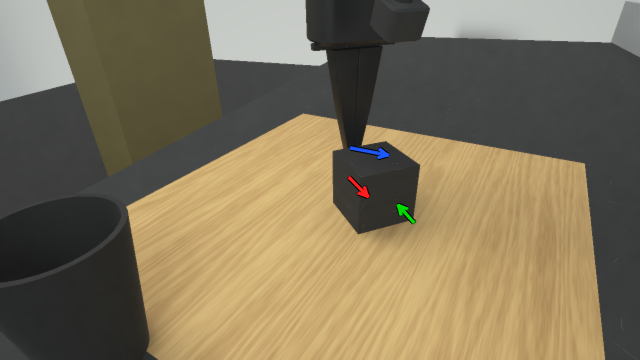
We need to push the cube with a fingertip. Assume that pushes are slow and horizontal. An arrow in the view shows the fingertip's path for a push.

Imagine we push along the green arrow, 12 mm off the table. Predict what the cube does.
It slides, and turns counterclockwise by about 10° (seen from above).
